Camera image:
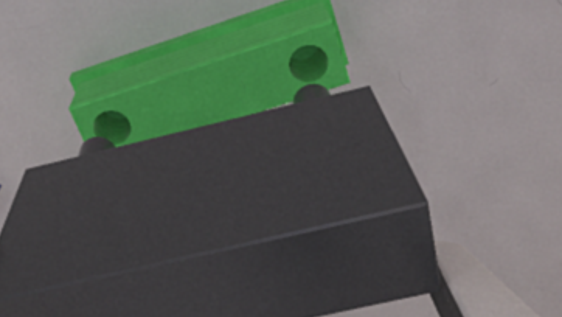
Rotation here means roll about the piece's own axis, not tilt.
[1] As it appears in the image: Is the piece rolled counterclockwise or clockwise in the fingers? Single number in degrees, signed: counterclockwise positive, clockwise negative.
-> +15.0
